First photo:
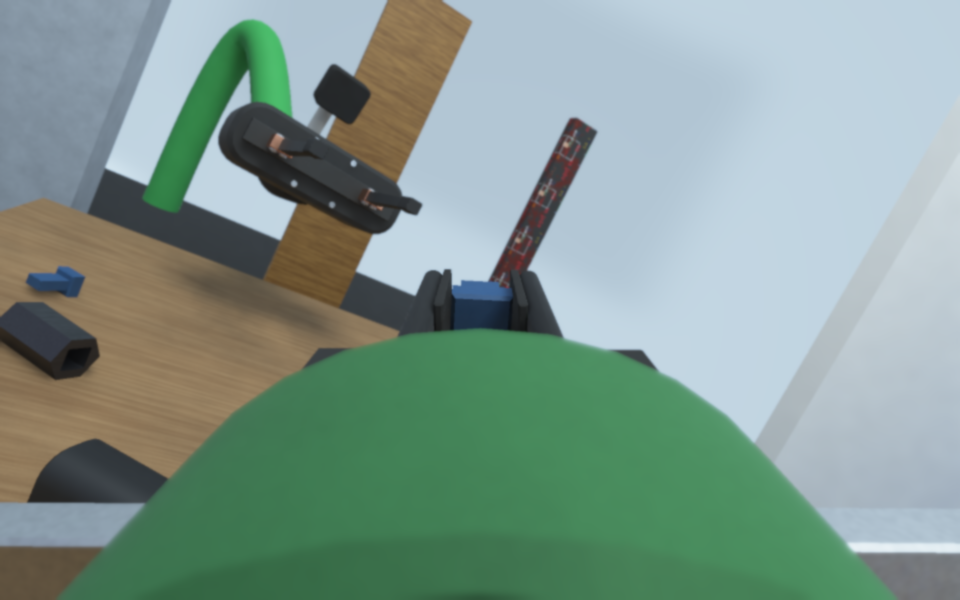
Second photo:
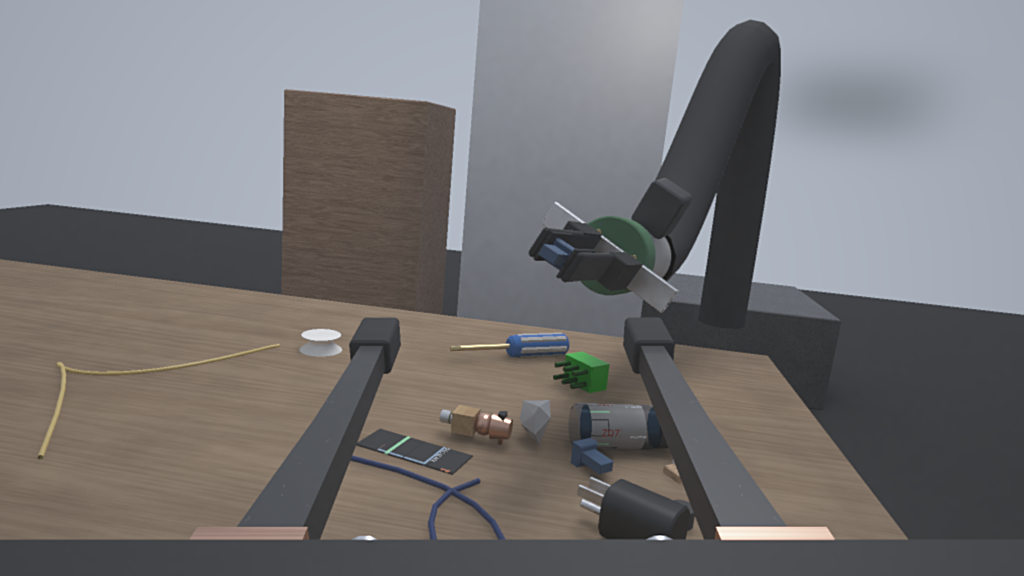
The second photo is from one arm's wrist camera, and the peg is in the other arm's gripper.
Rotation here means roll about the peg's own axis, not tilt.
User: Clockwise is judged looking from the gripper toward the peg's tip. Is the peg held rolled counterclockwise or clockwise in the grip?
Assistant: clockwise

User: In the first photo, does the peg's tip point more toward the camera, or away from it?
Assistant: away
